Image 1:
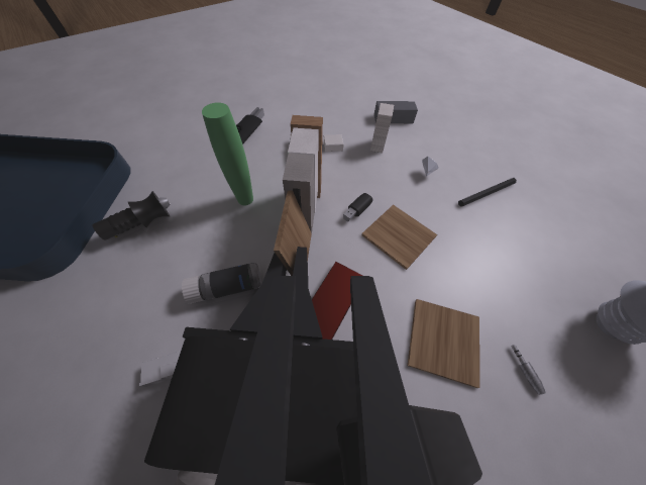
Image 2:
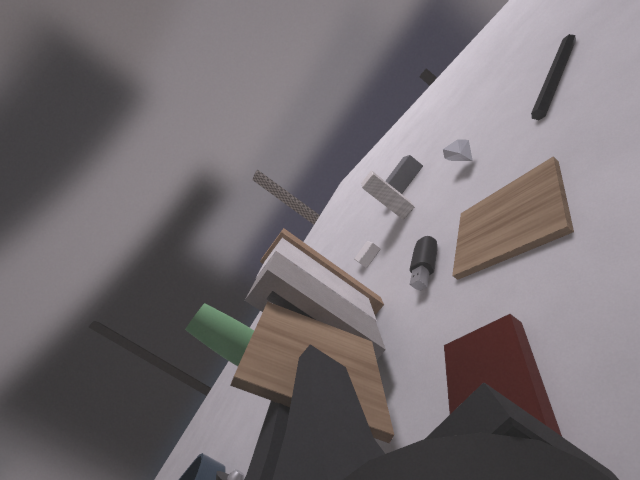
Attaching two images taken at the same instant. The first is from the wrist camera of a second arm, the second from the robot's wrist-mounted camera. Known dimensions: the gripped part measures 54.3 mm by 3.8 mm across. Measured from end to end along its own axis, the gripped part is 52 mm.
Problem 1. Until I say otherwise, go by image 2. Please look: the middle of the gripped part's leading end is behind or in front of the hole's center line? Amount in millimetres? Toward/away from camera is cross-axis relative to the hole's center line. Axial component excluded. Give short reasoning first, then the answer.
Image 2: leading end at [318, 324], hole at [316, 326]
Image 1: leading end at [300, 214], hole at [298, 212]
Let g be the gap along the axis, d the offset away from image 2's camera, and s the offset to the right in image 2
s ≈ 1.2 mm
In image 2 it looks -0.7 mm out along the axis: 0.51 g + 0.86 d - 0.01 s = -0.7
In image 1 it looks 1.1 mm out along the axis: 0.79 g + 0.43 d + 0.43 s = 1.1
Solving: g = 1.7 mm, d = -1.8 mm
Final answer: In front, 1.8 mm

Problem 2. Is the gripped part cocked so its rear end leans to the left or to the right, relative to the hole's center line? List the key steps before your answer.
Leading end at [318, 324]
10 mm back along its center line: [318, 336]
If it were straight, that would be at [318, 336]
The difference has a component of 0.7 px to the left
At about 2.22 px/mm, that's 0.7 / 2.22 = 0.3 mm
Its rear end leans asin(0.3 / 10) = 2° that way, so its leading end points to the right
Final answer: Left

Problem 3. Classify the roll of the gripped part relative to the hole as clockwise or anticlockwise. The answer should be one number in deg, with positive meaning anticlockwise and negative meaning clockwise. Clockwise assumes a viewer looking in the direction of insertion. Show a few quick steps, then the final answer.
Across its leading end, its midline runs from [266, 304] to [370, 344]
Matched to the hole, that would run from [272, 293] to [362, 355]
So it's rolled about 15° anticlockwise
Final answer: 15

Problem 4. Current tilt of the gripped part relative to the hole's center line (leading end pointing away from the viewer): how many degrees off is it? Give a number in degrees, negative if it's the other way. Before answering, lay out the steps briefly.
Leading end at [318, 324]
10 mm back along its center line: [318, 336]
If it were straight, that would be at [318, 336]
The difference has a component of 0.1 px toward the viewer
At about 1.96 px/mm, that's 0.1 / 1.96 = 0.1 mm
Its rear end leans asin(0.1 / 10) = 1° that way, so its leading end points away from the viewer
Final answer: 1

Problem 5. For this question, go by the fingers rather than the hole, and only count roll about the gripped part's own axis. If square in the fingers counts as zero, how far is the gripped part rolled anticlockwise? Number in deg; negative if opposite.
14
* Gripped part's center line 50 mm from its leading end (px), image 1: [290, 268]
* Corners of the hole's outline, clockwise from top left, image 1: [292, 188], [300, 188], [303, 231], [297, 231]
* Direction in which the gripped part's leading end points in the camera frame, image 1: [0.10, -0.83, 0.55]
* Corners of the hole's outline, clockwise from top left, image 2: [272, 290], [364, 352], [357, 359], [266, 299]
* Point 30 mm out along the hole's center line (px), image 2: [315, 366]
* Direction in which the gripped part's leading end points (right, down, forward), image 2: [0.04, -0.25, 0.97]
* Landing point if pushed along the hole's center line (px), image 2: [318, 323]
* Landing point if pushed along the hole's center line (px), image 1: [301, 212]

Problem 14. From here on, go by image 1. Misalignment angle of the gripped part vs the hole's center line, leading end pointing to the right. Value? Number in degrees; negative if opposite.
1
